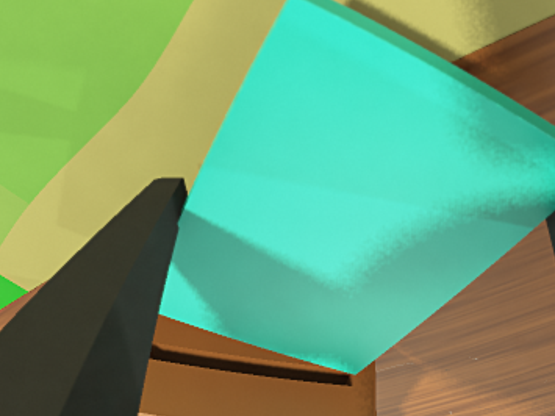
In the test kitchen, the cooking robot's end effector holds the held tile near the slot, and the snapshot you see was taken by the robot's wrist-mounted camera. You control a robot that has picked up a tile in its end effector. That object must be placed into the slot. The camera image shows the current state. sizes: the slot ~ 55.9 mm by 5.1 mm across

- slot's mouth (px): (250, 366)
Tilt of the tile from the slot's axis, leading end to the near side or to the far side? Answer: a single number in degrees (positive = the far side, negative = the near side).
0
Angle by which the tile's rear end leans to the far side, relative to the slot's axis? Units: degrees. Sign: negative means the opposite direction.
0
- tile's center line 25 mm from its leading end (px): (297, 285)
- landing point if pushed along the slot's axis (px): (250, 370)
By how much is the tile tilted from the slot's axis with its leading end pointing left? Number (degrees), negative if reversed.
17
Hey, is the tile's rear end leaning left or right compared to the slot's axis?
right
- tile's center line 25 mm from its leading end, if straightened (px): (262, 276)
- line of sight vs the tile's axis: 34 degrees
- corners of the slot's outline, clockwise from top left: (151, 342), (352, 369), (352, 386), (147, 358)
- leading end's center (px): (254, 337)
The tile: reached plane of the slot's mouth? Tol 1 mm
no
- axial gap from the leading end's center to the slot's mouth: 19 mm
